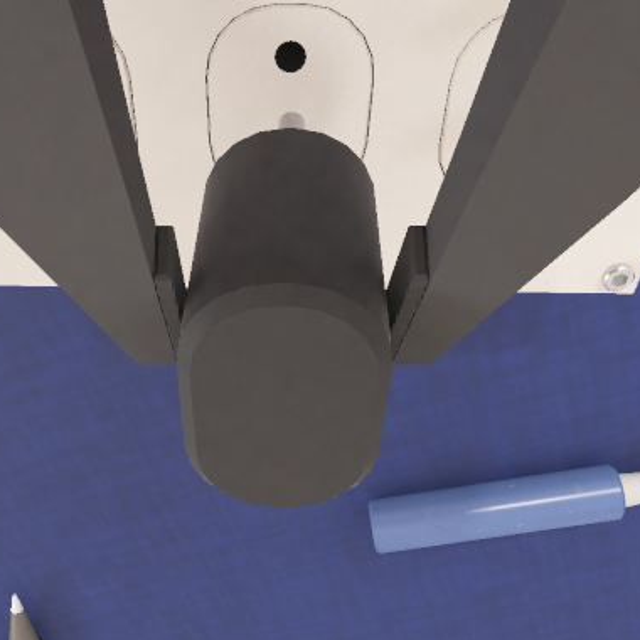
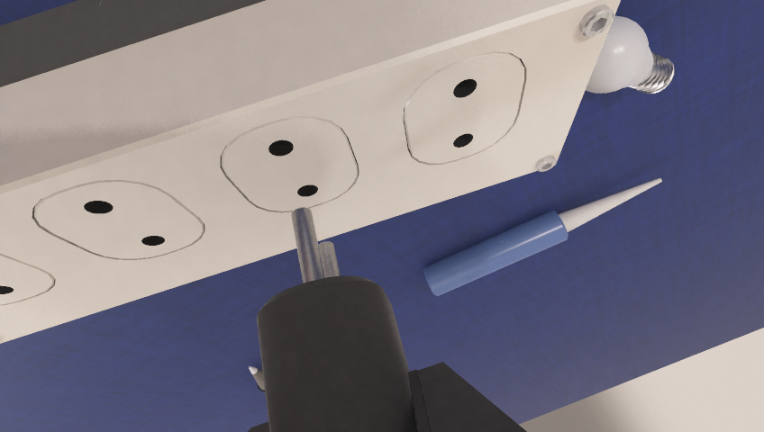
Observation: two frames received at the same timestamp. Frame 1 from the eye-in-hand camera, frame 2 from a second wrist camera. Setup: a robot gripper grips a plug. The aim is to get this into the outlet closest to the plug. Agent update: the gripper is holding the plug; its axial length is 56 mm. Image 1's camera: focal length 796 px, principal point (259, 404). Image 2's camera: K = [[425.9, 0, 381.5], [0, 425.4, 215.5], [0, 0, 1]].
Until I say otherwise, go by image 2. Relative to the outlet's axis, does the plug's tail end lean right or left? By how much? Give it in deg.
1° left

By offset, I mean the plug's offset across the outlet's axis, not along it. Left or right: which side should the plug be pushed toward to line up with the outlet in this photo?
left

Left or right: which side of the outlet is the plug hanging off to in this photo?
right

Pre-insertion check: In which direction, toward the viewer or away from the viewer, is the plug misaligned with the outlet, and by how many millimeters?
Away from the viewer, 5 mm

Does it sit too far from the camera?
Yes.
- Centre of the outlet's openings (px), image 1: (288, 111)
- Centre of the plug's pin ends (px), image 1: (290, 176)
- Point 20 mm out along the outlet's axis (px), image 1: (289, 168)
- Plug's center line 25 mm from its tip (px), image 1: (287, 264)
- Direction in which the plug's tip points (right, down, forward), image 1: [0.04, -0.71, 0.70]
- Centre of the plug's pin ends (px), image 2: (314, 229)
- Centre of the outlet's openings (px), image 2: (295, 171)
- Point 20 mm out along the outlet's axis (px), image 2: (311, 245)
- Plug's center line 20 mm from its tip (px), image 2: (330, 311)
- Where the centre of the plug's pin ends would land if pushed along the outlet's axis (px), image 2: (303, 181)
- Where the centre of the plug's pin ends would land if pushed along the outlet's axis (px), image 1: (289, 138)

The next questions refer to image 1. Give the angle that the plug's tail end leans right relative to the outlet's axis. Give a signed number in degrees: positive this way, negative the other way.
-1
